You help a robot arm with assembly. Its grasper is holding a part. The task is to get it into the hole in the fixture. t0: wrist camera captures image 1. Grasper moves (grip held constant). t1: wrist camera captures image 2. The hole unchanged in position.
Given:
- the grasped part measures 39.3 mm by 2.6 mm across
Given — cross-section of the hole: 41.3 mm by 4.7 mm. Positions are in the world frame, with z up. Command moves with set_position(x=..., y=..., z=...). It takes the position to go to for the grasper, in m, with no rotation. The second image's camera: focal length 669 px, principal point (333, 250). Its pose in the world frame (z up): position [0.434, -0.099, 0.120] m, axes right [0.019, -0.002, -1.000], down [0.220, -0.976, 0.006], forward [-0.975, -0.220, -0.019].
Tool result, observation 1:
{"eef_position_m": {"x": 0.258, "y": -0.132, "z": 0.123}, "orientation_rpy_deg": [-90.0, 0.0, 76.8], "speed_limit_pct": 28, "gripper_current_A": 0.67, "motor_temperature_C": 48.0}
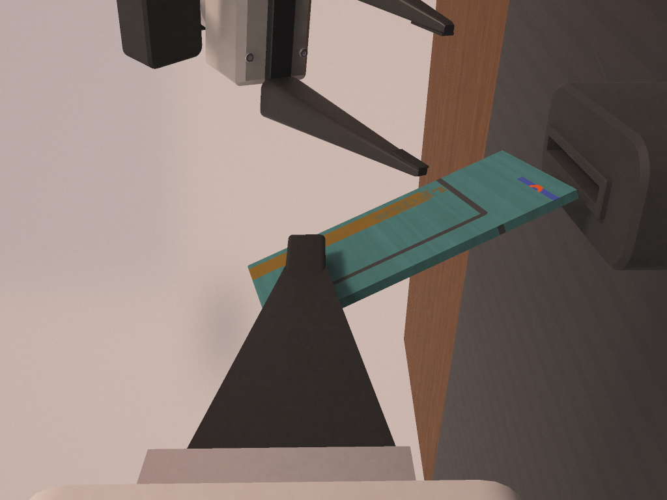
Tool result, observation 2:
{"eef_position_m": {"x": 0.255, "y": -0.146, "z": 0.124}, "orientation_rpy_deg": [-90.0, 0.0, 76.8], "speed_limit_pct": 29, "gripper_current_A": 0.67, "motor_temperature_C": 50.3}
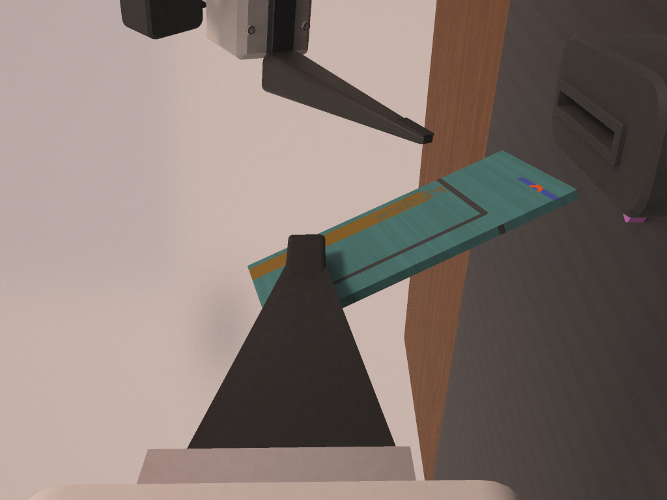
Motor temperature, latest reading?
50.3 C

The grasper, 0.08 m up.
set_position(x=0.255, y=-0.146, z=0.204)
